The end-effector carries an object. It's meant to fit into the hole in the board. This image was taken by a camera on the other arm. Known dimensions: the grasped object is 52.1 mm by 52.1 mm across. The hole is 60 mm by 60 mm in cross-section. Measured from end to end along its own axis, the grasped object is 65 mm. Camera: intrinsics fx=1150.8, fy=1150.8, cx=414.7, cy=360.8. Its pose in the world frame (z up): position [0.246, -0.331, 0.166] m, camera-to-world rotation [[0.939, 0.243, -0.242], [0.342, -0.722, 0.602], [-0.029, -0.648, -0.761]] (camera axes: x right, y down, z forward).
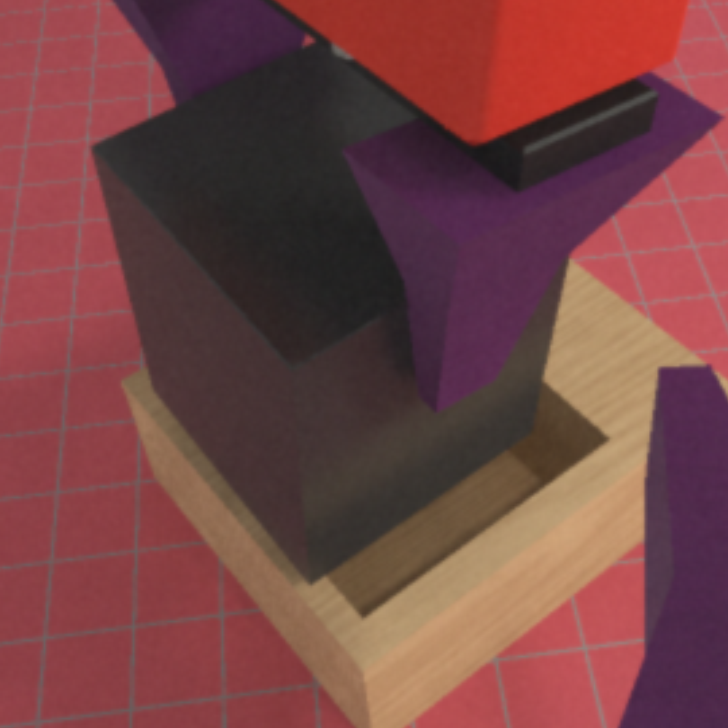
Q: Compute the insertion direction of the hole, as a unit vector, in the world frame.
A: [0.00, 0.00, -1.00]

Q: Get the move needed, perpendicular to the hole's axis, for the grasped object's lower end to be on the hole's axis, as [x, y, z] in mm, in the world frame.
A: [9.0, 3.8, 0.0]

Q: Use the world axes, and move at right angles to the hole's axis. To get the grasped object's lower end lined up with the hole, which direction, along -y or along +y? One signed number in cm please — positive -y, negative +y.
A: -0.38

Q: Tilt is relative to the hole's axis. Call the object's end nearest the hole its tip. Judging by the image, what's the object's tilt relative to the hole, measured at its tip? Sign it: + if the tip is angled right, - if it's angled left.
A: -3.3°

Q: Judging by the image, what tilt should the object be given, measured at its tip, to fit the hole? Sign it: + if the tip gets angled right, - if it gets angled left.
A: 3.3°

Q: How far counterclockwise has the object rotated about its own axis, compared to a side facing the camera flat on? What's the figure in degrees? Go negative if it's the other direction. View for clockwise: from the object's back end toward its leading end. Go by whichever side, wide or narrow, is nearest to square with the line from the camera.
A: 35.3

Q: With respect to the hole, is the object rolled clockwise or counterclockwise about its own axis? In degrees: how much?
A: 0.0 degrees

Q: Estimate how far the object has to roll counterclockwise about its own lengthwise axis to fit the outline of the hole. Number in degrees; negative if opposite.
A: 0.0

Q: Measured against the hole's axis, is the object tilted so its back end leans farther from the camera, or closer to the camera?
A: Closer

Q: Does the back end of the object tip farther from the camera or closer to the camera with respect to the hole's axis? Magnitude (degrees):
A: 4.6 degrees closer
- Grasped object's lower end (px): (341, 412)
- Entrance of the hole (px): (392, 423)
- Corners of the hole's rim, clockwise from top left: (181, 409), (416, 270), (611, 439), (362, 619)
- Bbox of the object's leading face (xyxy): [153, 269, 531, 587]
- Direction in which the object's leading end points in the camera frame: [-0.04, 0.59, 0.81]
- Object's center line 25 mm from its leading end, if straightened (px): (330, 325)
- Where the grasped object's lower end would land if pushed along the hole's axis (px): (343, 426)
